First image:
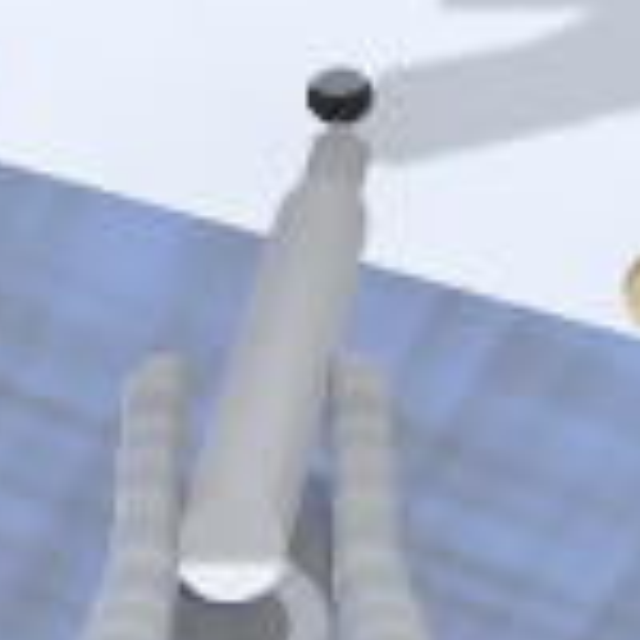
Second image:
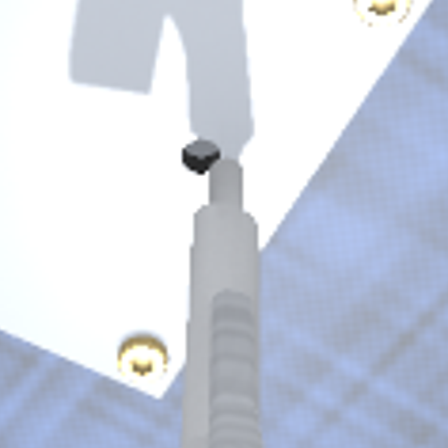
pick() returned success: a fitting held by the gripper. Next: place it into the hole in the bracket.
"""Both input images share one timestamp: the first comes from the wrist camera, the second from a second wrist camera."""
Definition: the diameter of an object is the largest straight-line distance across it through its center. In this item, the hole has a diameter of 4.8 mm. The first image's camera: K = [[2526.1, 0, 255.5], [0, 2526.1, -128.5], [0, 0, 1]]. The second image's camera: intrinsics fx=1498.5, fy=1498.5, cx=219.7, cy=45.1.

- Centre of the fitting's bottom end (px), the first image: (341, 152)
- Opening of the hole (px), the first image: (339, 96)
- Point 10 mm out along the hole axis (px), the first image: (344, 173)
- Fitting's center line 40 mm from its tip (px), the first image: (233, 533)
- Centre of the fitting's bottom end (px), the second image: (227, 171)
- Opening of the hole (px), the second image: (200, 156)
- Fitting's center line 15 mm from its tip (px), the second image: (224, 261)
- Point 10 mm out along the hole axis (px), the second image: (199, 201)
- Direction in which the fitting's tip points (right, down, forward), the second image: [0.02, -0.60, 0.80]
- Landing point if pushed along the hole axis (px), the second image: (226, 160)
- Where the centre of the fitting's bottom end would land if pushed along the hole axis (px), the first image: (340, 134)
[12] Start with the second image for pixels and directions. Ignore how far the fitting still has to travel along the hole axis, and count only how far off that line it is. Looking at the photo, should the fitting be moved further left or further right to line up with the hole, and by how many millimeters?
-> Further left, 3.1 mm
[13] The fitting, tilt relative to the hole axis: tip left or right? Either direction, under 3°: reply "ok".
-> ok
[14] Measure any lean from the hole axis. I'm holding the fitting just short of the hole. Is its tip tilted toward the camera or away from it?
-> Toward the camera.
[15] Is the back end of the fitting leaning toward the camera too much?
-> No
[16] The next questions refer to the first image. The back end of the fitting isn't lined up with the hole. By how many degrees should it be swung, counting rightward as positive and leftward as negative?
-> +11°
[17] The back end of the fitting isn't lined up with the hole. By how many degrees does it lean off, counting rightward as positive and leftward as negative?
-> -11°
